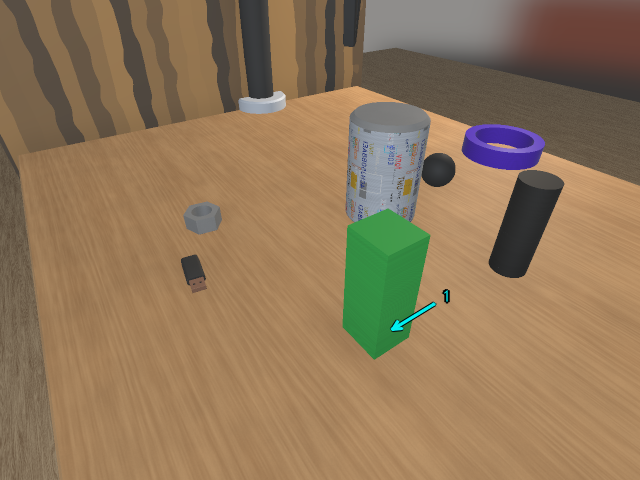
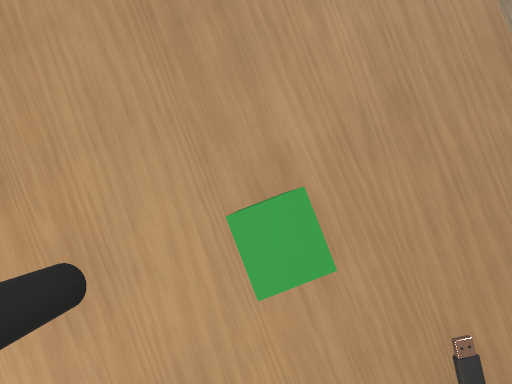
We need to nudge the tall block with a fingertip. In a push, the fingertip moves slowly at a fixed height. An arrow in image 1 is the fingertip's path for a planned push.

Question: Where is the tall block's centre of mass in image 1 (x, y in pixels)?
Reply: [380, 286]
